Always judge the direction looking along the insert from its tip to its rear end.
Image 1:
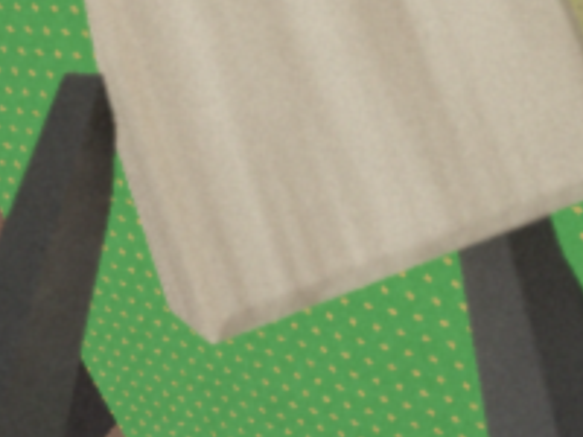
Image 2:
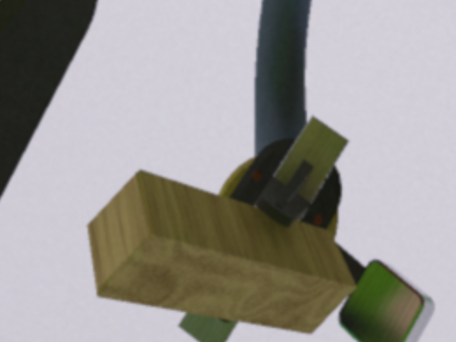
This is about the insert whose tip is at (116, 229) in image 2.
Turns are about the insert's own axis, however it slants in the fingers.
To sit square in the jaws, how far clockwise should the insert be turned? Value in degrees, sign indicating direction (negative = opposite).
-21
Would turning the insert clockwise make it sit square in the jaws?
No
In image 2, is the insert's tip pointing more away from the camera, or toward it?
Toward
